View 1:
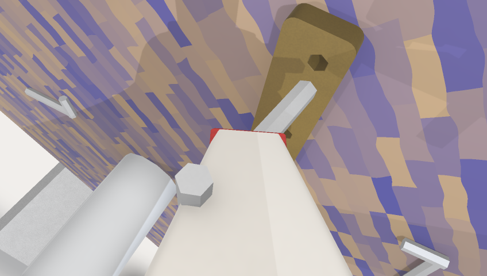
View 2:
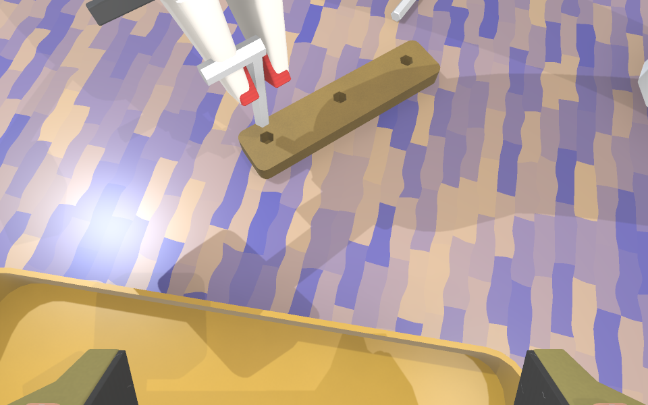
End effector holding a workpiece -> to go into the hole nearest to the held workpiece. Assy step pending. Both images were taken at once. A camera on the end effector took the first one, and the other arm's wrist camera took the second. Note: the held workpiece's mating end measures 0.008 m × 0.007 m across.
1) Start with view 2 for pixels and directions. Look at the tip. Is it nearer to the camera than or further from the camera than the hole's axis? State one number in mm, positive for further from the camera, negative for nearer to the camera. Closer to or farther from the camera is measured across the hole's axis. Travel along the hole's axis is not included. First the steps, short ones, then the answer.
View 2: tip at (262, 121), hole at (266, 137)
View 1: tip at (307, 88), hole at (317, 63)
Let g be the gap along the axis, d the offset away from view 2's camera, and s the offset to the right in view 2
s ≈ -0.3 mm
In view 2 it looks 8.8 mm out along the axis: 0.53 g + 0.85 d = 8.8
In view 1 it looks 1.6 mm across the axis (right is positive): 0.97 d - 0.25 s = 1.6
Solving: g = 14.1 mm, d = 1.6 mm
=> 1.6
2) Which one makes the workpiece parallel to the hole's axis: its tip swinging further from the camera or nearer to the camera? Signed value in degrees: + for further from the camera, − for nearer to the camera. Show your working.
If it were straight, the workpiece would be seen about 34° from end-on
It's seen about 26° from end-on
Its back end leans 34 - 26 = 8° nearer to the camera, so its tip points further from the camera
=> -8
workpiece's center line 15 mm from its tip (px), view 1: (285, 112)
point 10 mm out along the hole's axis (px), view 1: (308, 79)
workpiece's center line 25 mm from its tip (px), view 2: (258, 97)
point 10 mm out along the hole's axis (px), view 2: (264, 127)
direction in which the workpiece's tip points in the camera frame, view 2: [-0.08, 0.25, 0.96]
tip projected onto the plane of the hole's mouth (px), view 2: (265, 135)
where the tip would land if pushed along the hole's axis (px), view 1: (320, 65)
